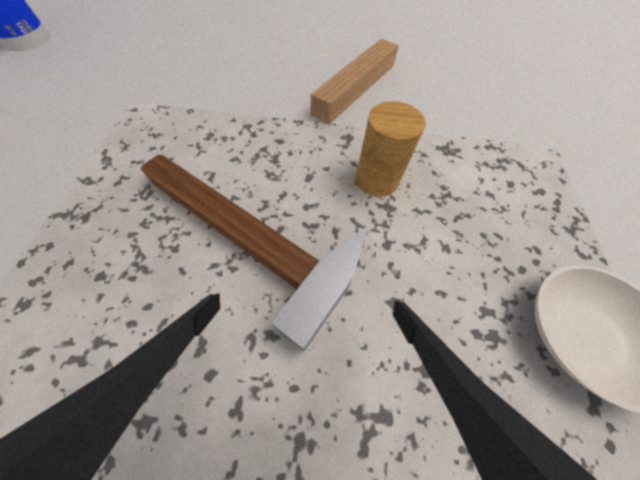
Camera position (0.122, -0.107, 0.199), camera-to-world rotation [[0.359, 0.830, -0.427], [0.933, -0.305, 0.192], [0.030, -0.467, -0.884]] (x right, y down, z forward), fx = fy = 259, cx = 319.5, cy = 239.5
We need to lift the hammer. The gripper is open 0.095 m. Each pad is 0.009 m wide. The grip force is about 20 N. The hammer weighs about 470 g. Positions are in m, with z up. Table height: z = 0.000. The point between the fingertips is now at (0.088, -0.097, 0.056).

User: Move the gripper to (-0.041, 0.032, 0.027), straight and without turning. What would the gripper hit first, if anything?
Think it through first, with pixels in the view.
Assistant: Path of the gripper's tip: (307, 304) to (388, 137)
Height above the table: 0.056 m to 0.027 m
Nothing is in the way.
Answer: Nothing

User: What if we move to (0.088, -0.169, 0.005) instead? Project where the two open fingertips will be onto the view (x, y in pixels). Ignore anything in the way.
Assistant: (135, 358) and (277, 363)
